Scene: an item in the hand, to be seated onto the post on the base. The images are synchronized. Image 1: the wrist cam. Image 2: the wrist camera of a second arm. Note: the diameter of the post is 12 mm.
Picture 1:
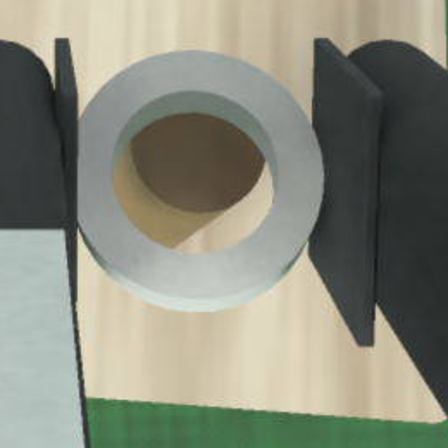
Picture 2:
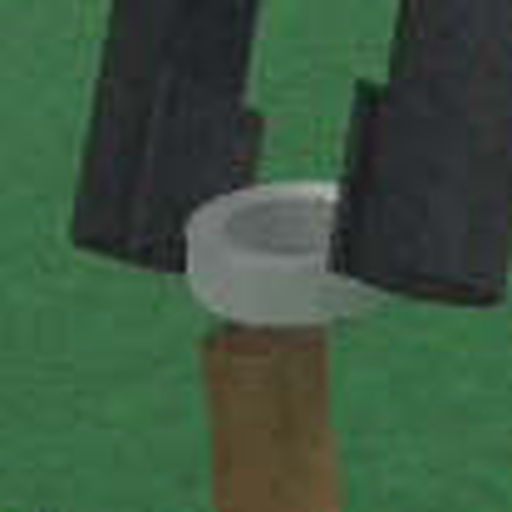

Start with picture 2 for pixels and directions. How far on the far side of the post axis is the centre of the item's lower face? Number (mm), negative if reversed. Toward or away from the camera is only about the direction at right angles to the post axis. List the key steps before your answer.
Lower end at (294, 278), post at (262, 335)
Gap along the axis ≈ 4.6 mm
Pushed straight on, it lands at (297, 323)
Its miss has a component of 9.7 px to the far side
Scale that way ≈ 3.19 px/mm
Offset = 9.7 / 3.19 = 3.0 mm
So: 3.0
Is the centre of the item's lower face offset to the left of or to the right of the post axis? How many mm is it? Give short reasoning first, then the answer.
Lower end at (294, 278), post at (262, 335)
Gap along the axis ≈ 4.6 mm
Pushed straight on, it lands at (297, 323)
Its miss has a component of 35.4 px right
Scale that way ≈ 10.41 px/mm
Offset = 35.4 / 10.41 = 3.4 mm
So: Right, 3.4 mm
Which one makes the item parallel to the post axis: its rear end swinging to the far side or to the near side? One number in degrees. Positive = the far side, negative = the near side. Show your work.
Lower end at (294, 278)
10 mm back along its center line: (288, 184)
If it were straight, that would be at (287, 178)
The difference has a component of 4.2 px to the near side
At about 2.46 px/mm, that's 4.2 / 2.46 = 1.7 mm
Its rear end leans asin(1.7 / 10) = 10° that way, so its lower end points to the far side
So: 10
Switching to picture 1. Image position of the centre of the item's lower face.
(192, 188)
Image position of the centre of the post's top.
(198, 144)
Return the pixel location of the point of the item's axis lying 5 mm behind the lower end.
(193, 172)
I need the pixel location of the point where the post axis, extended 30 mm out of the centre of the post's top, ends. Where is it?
(254, 77)
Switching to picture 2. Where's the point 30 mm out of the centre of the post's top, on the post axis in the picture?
(241, 27)
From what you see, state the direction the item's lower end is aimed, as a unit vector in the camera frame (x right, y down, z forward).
[0.07, 0.93, 0.37]
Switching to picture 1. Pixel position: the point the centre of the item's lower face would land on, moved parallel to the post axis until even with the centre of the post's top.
(186, 194)
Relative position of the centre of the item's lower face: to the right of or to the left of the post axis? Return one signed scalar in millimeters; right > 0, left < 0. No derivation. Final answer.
-1.3
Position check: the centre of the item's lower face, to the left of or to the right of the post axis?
Left
